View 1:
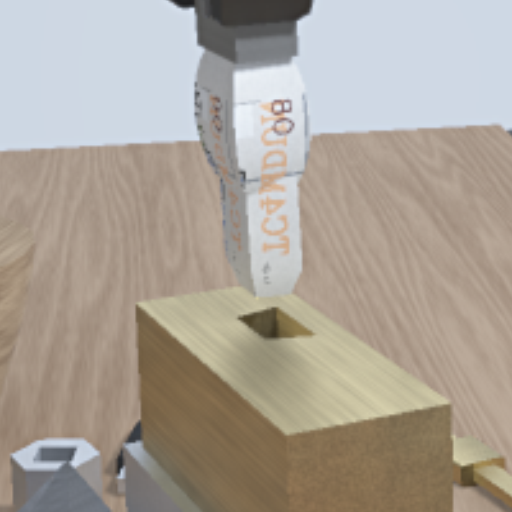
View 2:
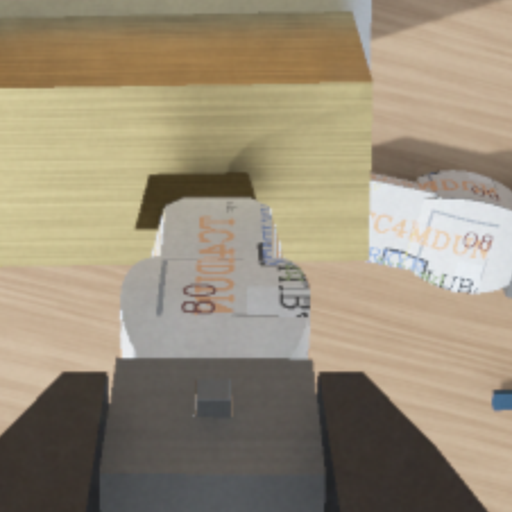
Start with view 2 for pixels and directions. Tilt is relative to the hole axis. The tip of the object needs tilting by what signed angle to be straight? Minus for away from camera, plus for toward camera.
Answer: +2°
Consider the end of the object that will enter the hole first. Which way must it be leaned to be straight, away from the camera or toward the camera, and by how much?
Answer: Toward the camera, 2°
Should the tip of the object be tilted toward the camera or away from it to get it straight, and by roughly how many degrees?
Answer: Toward the camera, 2°
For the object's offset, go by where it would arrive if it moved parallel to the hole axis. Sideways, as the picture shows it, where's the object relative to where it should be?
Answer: Too far right
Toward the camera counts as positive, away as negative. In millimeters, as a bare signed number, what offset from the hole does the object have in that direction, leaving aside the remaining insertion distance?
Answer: 0.9
